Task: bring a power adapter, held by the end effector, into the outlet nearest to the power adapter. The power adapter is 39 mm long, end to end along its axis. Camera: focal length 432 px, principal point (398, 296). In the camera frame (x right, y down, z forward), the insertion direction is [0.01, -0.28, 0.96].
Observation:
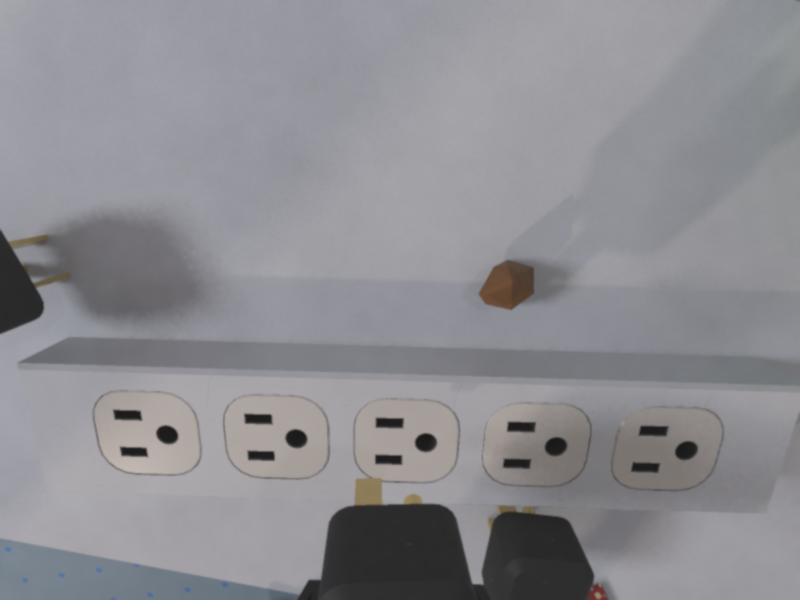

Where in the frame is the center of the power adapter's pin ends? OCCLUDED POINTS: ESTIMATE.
(389, 501)
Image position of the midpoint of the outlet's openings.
(406, 442)
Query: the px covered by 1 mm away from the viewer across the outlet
2.9
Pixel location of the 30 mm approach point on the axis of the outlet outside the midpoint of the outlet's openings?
(406, 520)
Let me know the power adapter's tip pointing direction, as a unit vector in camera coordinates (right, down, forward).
[-0.05, -0.25, 0.97]
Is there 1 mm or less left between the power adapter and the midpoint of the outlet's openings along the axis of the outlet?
no
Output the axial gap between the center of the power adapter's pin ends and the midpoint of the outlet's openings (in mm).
22.6
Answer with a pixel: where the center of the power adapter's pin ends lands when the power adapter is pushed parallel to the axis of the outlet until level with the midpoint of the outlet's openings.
(391, 445)
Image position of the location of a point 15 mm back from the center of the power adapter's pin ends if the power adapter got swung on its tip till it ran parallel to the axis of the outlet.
(386, 552)
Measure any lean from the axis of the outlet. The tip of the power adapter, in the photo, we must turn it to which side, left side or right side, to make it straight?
right
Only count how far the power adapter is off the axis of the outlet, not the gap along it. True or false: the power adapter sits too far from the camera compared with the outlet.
True
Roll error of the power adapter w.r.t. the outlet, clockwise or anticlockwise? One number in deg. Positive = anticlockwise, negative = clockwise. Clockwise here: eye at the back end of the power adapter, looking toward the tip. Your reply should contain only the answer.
0
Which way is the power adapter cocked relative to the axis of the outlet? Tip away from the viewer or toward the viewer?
away
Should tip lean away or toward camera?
toward
